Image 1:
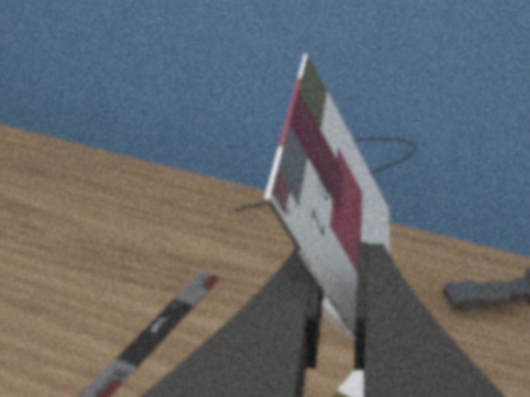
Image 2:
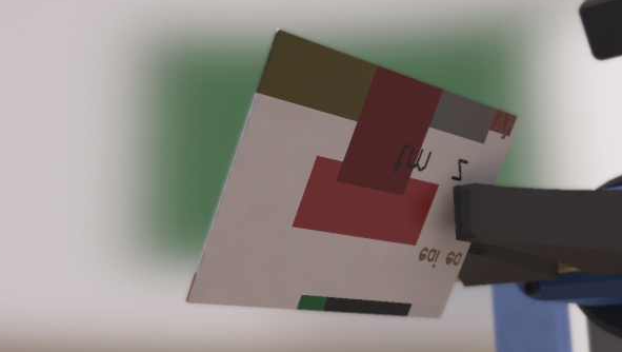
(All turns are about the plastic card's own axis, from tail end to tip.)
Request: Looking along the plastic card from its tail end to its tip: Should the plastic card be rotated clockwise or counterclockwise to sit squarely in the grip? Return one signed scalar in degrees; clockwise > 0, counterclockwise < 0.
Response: 28
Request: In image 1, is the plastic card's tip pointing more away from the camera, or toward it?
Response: Away
